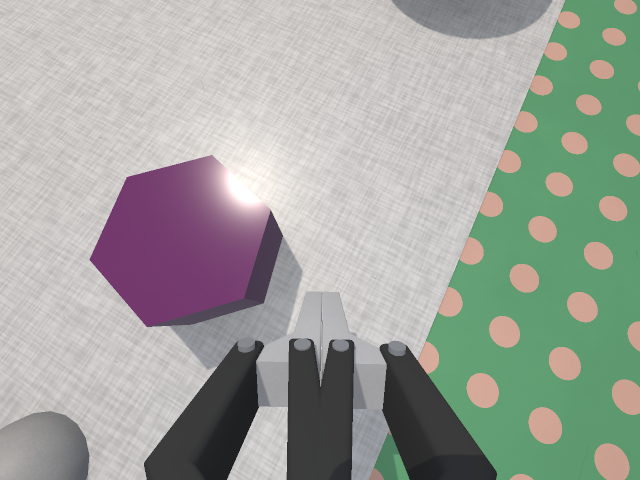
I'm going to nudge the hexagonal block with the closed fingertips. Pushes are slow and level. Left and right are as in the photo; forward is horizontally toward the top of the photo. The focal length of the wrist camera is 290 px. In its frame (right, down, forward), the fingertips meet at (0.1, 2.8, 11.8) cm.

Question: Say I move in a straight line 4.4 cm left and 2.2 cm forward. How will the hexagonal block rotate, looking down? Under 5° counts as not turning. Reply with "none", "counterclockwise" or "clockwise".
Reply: none

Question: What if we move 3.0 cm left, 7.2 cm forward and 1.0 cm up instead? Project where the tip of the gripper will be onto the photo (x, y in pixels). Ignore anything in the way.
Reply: (253, 138)

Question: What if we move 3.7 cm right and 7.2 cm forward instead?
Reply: (401, 150)
